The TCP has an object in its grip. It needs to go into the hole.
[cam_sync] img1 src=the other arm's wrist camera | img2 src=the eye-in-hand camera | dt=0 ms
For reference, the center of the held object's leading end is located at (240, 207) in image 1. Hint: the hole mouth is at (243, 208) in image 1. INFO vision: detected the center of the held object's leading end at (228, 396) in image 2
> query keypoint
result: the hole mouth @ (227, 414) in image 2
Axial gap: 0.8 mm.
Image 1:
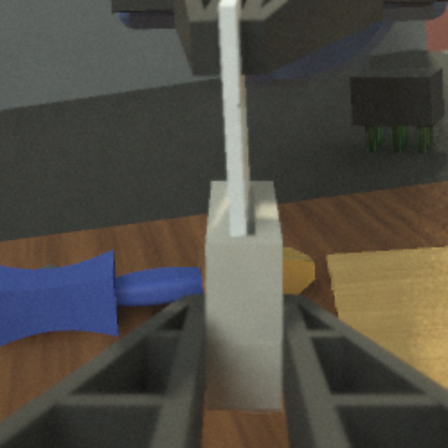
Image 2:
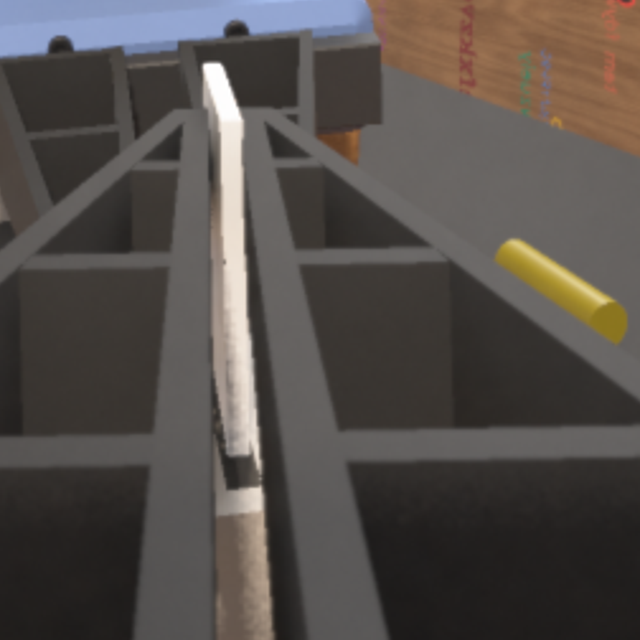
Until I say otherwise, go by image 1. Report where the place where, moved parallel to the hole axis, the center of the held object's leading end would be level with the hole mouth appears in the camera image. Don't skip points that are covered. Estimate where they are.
(240, 212)

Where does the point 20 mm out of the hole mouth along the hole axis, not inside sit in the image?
(243, 78)

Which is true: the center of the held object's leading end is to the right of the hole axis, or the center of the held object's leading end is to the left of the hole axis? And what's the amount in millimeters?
0 mm

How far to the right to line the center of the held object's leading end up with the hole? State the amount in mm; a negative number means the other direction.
0

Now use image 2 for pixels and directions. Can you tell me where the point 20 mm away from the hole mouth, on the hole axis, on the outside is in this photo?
(215, 224)

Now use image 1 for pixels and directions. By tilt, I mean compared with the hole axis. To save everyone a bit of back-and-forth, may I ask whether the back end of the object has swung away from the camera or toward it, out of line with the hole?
Toward

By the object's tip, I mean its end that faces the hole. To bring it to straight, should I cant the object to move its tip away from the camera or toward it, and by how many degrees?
Tip toward the camera, 3°

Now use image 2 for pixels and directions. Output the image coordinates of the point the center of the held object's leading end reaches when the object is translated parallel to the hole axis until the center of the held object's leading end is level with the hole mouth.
(228, 404)

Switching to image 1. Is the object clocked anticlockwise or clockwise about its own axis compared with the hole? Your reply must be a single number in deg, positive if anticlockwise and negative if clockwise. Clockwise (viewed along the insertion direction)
-2

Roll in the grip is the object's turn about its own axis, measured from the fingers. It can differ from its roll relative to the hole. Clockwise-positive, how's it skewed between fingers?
-4°

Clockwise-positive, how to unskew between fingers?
+4°

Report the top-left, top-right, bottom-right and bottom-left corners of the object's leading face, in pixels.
(236, 182), (249, 181), (246, 237), (230, 237)

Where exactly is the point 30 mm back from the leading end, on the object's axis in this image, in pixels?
(231, 8)

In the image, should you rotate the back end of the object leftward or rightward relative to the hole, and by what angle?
Rightward, 3°

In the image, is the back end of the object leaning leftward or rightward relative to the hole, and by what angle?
Leftward, 3°

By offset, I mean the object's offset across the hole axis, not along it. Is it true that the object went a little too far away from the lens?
No

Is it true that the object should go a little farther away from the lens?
Yes
